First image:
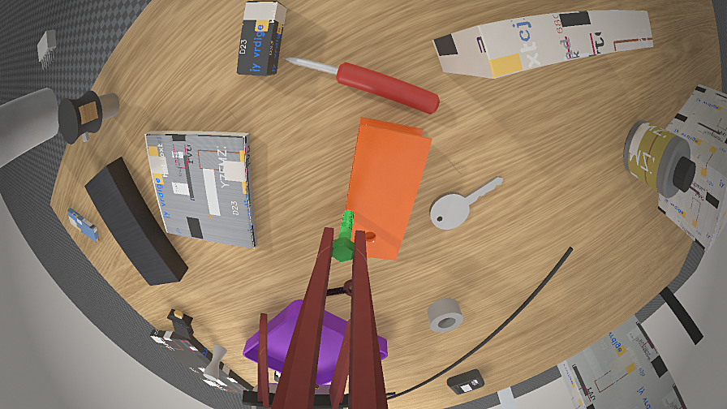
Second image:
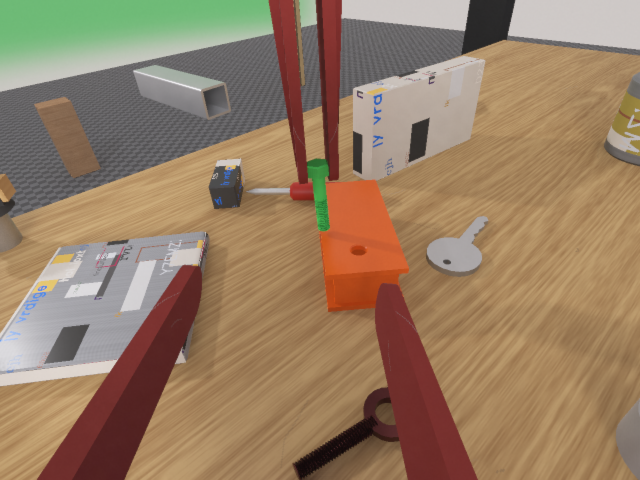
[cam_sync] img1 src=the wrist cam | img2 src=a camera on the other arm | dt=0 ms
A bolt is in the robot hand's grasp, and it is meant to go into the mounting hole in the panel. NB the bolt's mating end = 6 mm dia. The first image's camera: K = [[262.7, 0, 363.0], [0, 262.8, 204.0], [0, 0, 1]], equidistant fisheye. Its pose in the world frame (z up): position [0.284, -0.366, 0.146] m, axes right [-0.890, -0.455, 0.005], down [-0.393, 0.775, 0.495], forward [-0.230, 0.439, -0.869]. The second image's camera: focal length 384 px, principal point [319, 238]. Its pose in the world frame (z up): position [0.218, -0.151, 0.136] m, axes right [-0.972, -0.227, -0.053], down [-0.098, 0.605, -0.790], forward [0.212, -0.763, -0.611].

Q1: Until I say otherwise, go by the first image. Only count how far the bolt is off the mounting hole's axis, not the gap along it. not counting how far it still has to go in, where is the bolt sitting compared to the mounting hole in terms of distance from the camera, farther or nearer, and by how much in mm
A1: nearer, 17.2 mm
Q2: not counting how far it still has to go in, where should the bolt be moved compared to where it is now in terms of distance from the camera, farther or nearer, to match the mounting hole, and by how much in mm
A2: farther, 17.2 mm
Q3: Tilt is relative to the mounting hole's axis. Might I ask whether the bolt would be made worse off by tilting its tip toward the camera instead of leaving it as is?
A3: No
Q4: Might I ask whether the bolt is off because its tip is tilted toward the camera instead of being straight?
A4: No
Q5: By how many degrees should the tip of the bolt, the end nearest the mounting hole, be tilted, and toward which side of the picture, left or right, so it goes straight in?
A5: 2° to the left
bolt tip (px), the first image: [348, 214]
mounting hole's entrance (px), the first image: [369, 237]
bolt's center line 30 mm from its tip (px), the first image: [343, 247]
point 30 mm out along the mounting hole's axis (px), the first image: [371, 273]
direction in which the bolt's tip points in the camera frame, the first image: [0.03, -0.46, 0.89]
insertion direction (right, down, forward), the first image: [-0.01, -0.50, 0.87]
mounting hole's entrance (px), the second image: [358, 249]
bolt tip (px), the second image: [324, 228]
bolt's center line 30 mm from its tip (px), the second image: [317, 172]
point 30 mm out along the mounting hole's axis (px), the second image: [359, 193]
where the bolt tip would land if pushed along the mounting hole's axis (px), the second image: [324, 232]
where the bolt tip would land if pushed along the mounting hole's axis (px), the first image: [348, 211]
